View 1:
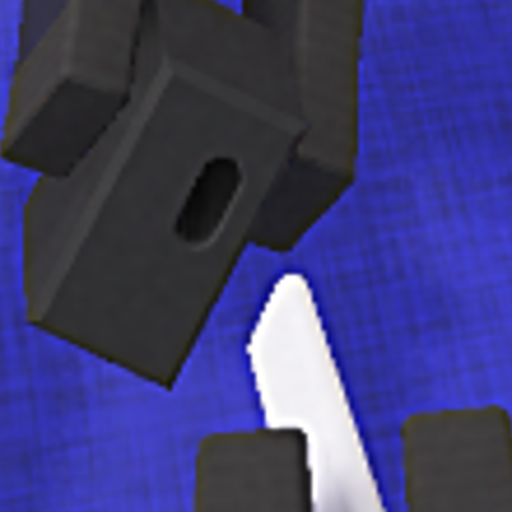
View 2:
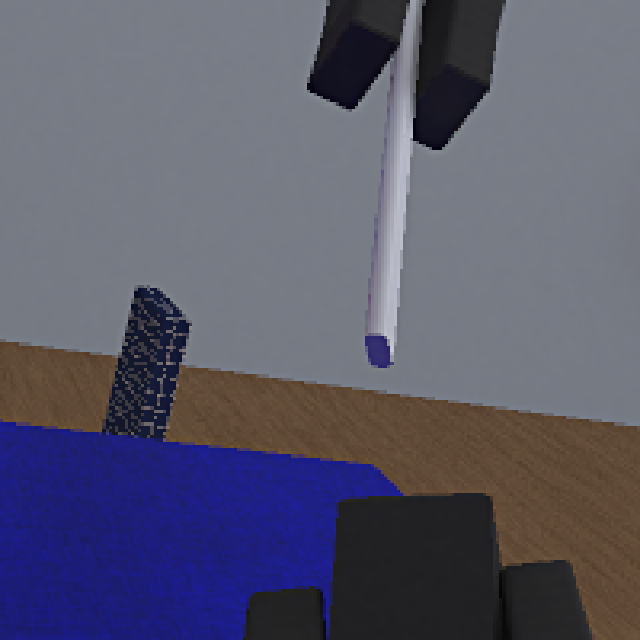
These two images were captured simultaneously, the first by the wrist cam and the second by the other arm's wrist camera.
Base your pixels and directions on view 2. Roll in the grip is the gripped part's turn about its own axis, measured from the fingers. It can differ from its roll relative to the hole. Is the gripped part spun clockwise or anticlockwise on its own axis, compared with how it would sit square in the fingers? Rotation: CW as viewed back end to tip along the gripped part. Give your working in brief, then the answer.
Across its tip, its midline runs from (366, 350) to (390, 351)
Square in the fingers, that would run from (367, 347) to (389, 354)
So it's rolled about 32° clockwise
Answer: clockwise
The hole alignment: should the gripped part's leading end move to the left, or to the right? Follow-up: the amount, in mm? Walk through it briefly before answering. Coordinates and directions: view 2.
Tip at (378, 350), hole at (403, 542)
Gap along the axis ≈ 26.0 mm
Pushed straight in, it lands at (368, 535)
Its miss has a component of 35.5 px to the left
Scale that way ≈ 7.96 px/mm
Offset = 35.5 / 7.96 = 4.5 mm
Answer: right, 4.5 mm
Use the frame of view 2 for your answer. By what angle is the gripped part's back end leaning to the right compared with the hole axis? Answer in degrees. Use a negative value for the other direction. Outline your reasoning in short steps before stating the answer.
Tip at (378, 350)
50 mm back along its center line: (404, 69)
If it were straight, that would be at (393, 86)
The difference has a component of 11.1 px to the right
At about 5.97 px/mm, that's 11.1 / 5.97 = 1.9 mm
Its back end leans asin(1.9 / 50) = 2° that way, so its tip points to the left
Answer: +2
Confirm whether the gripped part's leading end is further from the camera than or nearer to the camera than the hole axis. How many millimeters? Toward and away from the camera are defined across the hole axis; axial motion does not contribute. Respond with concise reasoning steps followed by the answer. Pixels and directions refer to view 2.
View 2: tip at (378, 350), hole at (403, 542)
View 1: tip at (278, 319), hole at (209, 202)
Let g be the gap along the axis, d the offset away from view 2's camera, and s the offset to the right in view 2
s ≈ -4.5 mm
In view 2 it looks 23.6 mm out along the axis: 0.88 g - 0.47 d - 0.01 s = 23.6
In view 1 it looks 12.1 mm out along the axis: 0.42 g + 0.77 d - 0.48 s = 12.1
Solving: g = 26.1 mm, d = -1.3 mm
Answer: nearer, 1.3 mm
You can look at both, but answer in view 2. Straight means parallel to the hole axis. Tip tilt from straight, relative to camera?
5° away from the camera.
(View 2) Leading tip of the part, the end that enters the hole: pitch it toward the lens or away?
Toward the lens
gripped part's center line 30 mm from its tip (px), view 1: (320, 459)
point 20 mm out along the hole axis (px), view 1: (227, 290)
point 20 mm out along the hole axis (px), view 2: (408, 396)
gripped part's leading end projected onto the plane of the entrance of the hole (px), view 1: (250, 203)
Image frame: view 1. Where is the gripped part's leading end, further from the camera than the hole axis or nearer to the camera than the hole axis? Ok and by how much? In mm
further, 1.4 mm
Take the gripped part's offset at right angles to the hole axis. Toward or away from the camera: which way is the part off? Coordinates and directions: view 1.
Away from the camera
